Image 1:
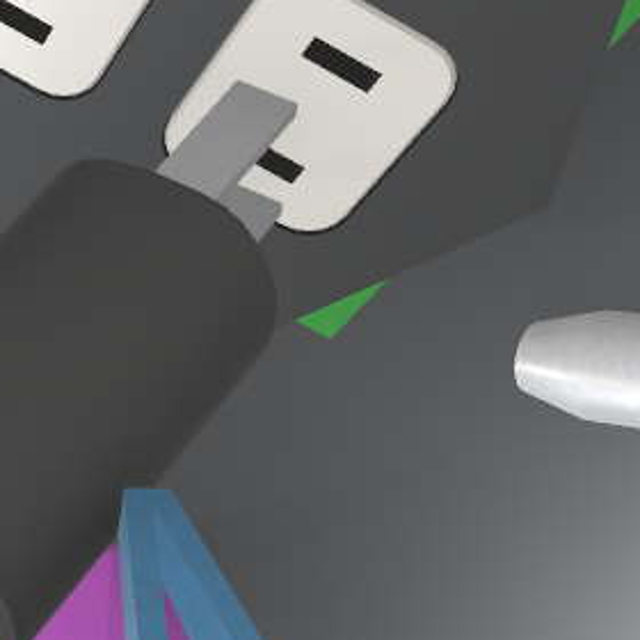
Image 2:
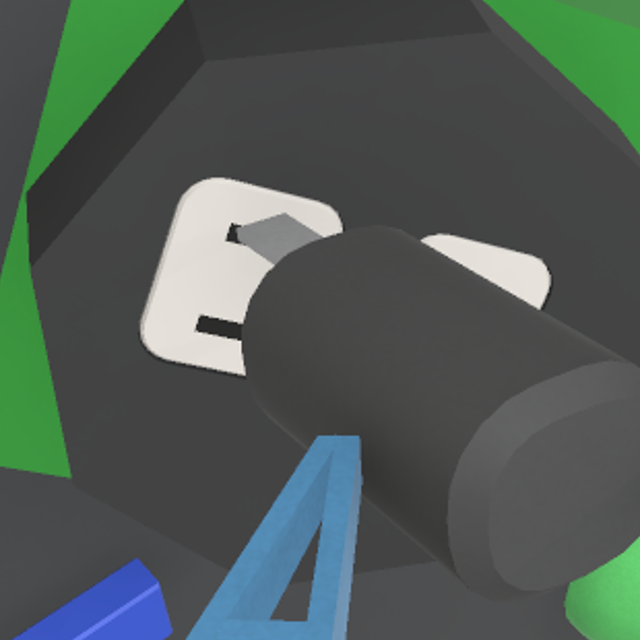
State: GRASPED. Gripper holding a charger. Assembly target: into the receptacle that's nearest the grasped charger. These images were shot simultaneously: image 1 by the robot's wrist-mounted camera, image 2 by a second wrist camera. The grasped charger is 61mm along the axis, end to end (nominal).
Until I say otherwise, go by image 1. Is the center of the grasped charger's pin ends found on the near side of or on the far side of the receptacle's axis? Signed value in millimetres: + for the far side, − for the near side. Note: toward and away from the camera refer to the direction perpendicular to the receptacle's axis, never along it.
+2.6

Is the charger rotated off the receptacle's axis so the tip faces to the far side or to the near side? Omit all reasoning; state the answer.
near side

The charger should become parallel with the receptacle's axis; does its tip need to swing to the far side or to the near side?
far side

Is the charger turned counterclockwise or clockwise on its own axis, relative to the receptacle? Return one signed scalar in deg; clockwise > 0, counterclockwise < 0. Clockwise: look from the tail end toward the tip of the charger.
-24

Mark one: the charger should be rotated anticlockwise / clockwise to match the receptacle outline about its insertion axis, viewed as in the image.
clockwise

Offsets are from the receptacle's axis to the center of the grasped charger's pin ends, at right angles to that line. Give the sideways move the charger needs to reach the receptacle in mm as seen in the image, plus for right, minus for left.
+2.8 mm

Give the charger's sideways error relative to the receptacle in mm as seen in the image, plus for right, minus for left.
-2.8 mm

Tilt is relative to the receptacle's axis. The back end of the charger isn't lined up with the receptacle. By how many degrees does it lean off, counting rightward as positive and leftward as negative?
-19°

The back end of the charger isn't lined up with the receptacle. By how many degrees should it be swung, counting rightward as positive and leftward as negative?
+19°
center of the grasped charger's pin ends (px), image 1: (262, 146)
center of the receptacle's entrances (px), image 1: (303, 113)
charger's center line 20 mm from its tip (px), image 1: (147, 278)
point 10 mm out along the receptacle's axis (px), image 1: (284, 177)
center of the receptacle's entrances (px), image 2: (241, 284)
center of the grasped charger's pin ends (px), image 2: (267, 275)
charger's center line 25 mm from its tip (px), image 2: (375, 351)
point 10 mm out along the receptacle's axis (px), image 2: (252, 329)
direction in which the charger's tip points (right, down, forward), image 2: [-0.52, -0.43, 0.74]
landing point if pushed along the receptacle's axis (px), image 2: (264, 263)
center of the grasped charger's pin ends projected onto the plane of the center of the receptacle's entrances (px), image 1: (267, 129)

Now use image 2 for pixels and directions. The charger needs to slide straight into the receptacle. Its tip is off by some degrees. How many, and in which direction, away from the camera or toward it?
5 degrees, away from the camera.

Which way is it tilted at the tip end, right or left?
left

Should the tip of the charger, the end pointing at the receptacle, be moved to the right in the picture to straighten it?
Yes
